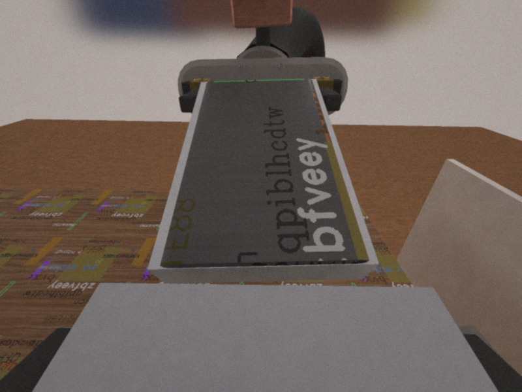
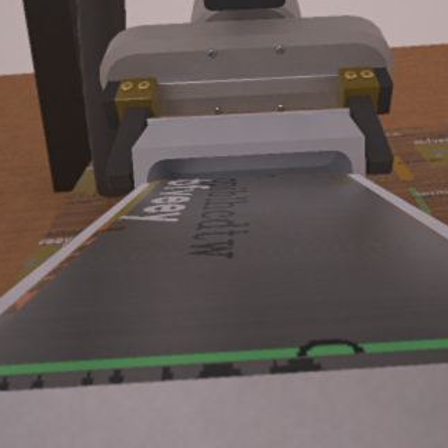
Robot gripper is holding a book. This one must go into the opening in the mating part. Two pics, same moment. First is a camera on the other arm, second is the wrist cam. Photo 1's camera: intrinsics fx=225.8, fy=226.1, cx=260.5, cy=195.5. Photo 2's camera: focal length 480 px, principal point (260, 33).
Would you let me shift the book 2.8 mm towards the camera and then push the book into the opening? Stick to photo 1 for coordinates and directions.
No. Tilt the book's rear end 15 degrees away from the camera, pivoting on its leading end. Then make that move, and push it straight in.

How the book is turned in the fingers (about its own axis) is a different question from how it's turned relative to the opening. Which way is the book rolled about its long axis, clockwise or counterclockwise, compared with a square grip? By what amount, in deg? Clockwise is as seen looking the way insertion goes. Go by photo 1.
0 degrees

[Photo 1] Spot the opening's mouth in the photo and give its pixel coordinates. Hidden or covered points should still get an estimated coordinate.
(264, 310)

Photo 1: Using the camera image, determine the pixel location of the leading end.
(264, 274)

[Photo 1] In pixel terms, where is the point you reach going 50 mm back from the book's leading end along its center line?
(261, 173)

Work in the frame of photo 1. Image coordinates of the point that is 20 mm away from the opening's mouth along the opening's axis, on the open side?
(264, 256)

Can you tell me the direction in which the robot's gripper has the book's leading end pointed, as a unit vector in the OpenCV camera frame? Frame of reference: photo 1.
[0.02, 0.80, -0.60]

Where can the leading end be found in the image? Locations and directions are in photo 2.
(250, 202)

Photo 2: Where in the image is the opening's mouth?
(250, 178)

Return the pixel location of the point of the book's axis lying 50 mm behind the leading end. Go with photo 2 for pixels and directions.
(255, 241)

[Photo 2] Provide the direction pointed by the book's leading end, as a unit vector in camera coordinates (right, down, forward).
[-0.04, 0.15, 0.99]

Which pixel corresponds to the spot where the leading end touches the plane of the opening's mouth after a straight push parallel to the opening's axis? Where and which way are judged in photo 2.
(250, 185)

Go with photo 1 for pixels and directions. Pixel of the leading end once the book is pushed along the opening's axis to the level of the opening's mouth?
(264, 314)

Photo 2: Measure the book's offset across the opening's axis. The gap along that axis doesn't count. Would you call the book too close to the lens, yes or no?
No

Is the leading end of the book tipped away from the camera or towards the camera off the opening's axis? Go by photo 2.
Away
